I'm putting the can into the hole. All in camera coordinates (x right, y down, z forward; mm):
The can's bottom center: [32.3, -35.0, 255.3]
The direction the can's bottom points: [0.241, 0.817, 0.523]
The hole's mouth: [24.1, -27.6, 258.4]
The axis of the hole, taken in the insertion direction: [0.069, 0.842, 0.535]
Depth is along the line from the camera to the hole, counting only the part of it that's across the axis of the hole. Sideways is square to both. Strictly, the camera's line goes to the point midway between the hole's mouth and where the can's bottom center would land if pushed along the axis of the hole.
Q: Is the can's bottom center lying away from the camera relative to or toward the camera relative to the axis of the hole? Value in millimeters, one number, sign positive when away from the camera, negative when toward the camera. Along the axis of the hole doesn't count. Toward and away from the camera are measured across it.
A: 2.1
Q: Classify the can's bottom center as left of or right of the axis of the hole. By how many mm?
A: 8.6 mm right
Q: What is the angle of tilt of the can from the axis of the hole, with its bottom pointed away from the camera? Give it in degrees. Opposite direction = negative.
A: 1
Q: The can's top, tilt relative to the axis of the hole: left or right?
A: Left
